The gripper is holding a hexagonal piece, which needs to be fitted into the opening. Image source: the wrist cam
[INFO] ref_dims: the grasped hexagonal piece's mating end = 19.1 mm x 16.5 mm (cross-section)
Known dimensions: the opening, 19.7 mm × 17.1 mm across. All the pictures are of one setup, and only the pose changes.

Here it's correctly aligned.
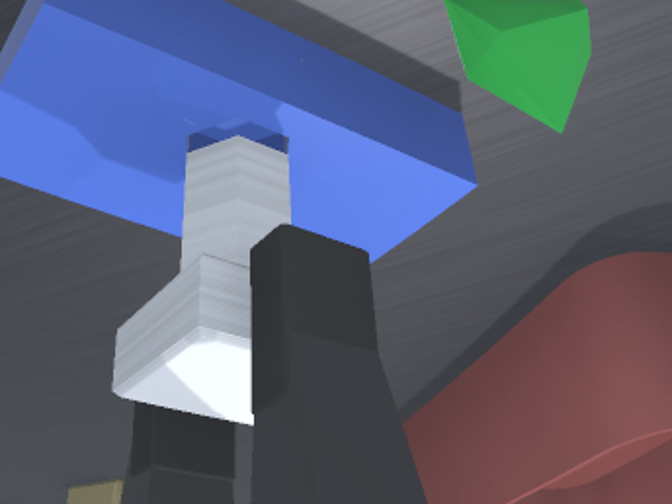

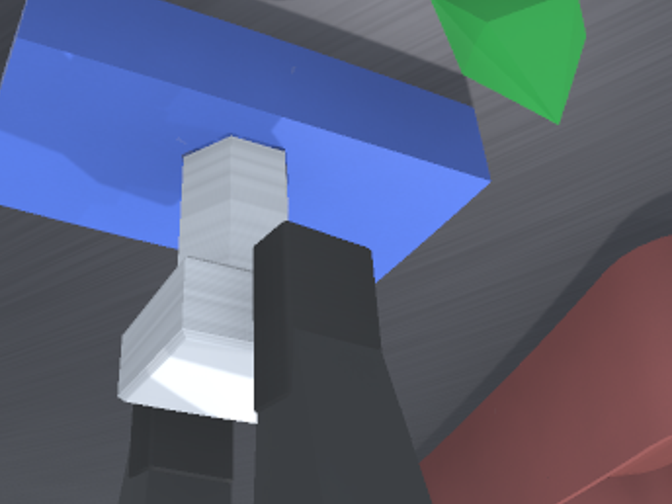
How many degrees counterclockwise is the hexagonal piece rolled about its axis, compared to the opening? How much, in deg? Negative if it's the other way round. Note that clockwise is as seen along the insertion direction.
-1

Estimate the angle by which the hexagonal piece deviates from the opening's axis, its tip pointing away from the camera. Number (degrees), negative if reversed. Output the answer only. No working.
0
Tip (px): [236, 172]

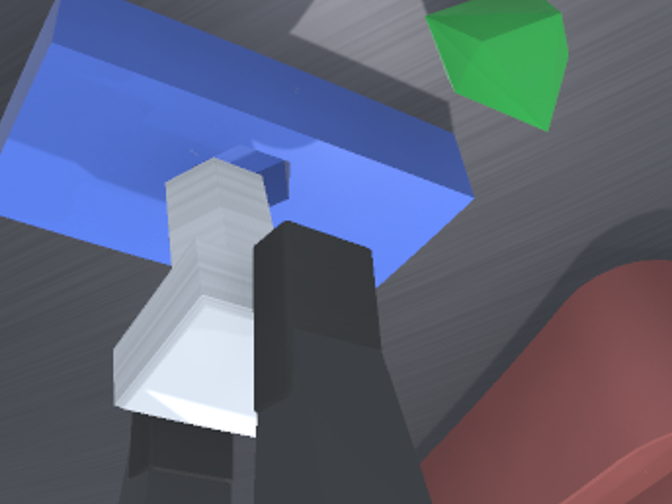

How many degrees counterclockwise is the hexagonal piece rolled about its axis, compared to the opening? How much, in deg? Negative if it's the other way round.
-2

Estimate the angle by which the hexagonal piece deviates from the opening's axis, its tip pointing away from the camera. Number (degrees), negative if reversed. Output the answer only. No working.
7
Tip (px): [214, 199]

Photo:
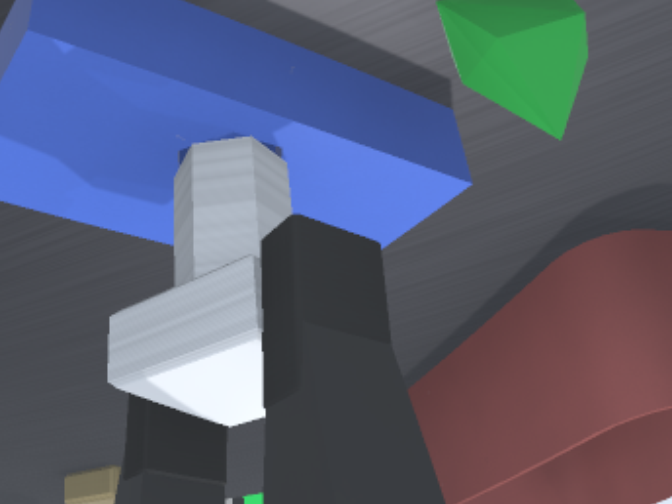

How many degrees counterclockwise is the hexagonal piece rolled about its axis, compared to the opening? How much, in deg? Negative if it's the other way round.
-20

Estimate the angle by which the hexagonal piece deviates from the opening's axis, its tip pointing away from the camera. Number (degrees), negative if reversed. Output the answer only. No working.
2
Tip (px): [230, 170]

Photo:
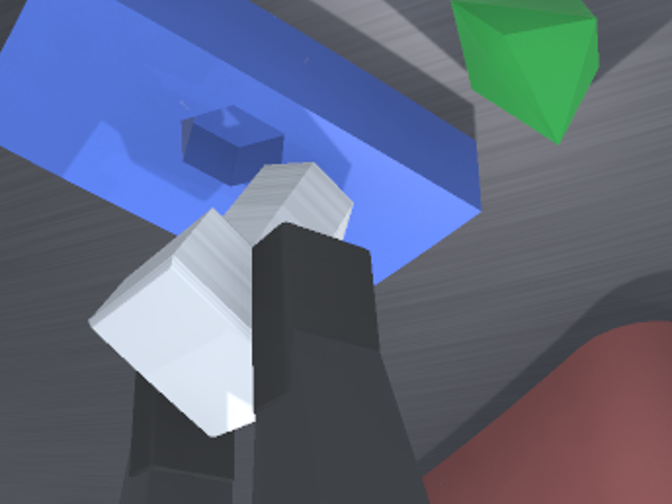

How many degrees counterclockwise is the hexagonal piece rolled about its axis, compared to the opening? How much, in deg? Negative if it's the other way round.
-3

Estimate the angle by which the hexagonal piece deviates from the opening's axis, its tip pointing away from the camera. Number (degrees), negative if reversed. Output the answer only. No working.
8
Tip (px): [303, 204]

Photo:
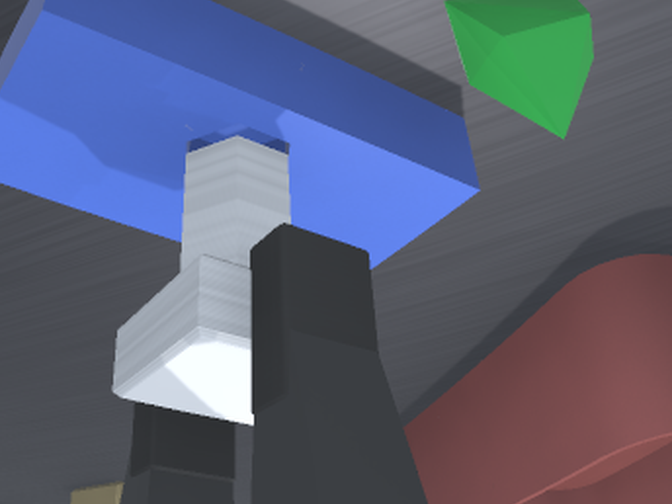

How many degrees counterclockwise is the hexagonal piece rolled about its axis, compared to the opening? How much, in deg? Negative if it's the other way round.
0

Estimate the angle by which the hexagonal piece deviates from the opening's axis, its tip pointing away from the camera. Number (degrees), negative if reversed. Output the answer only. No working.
0
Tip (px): [236, 172]

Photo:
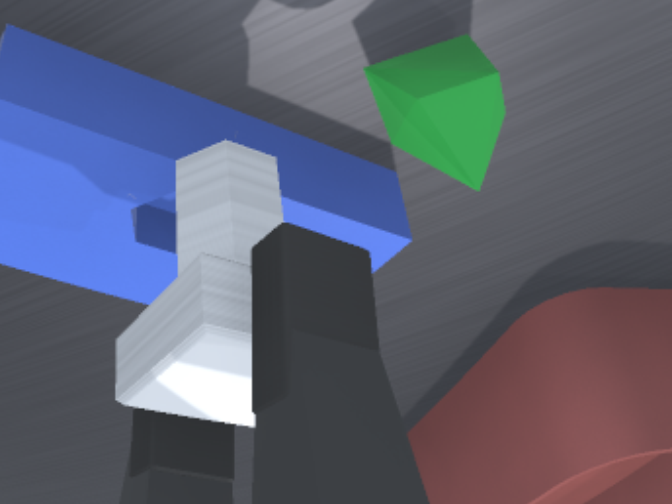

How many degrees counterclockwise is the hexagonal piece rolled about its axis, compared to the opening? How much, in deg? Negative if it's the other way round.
0

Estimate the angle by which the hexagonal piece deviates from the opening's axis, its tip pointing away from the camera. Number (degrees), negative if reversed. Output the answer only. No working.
-1
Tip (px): [225, 177]

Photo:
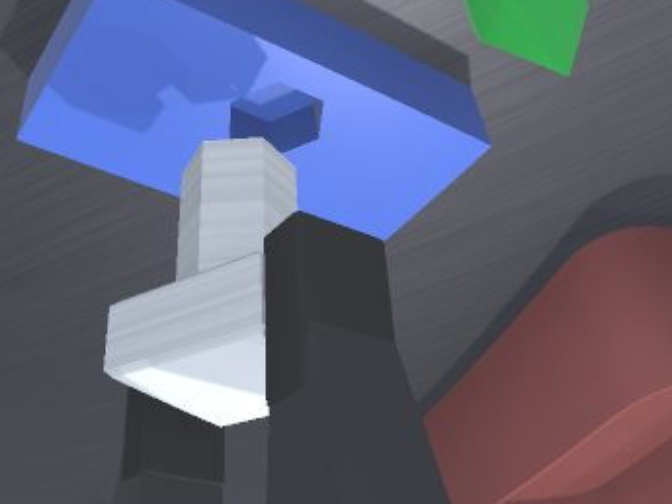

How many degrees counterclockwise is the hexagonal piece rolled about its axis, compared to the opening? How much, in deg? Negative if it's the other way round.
-23

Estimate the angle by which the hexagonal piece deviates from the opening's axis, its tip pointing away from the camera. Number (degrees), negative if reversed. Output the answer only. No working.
-4
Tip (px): [238, 170]
